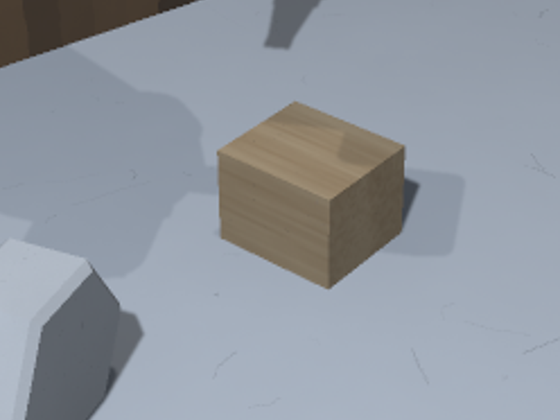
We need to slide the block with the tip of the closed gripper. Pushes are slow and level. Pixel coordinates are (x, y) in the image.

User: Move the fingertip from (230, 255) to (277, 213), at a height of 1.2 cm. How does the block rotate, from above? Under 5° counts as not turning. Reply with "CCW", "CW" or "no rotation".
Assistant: CW
